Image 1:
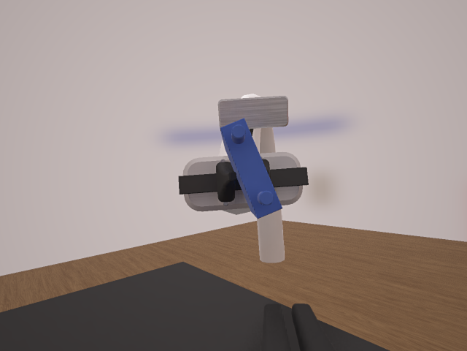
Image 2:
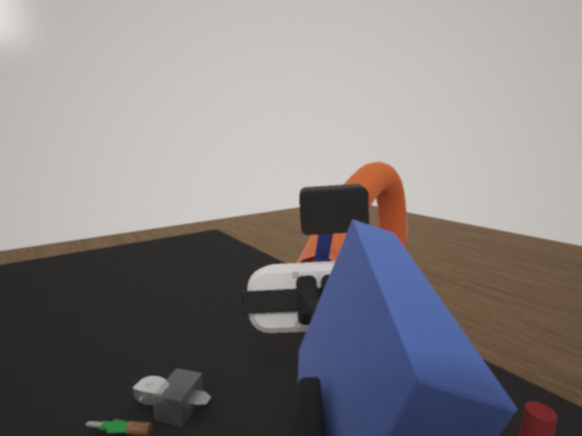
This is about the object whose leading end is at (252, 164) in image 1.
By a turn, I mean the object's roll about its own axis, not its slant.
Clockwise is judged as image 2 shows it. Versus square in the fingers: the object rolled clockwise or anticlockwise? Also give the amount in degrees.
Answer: 18 degrees clockwise
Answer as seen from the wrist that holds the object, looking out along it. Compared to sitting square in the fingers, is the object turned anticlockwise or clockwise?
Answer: Clockwise
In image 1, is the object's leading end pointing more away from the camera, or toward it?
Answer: Toward
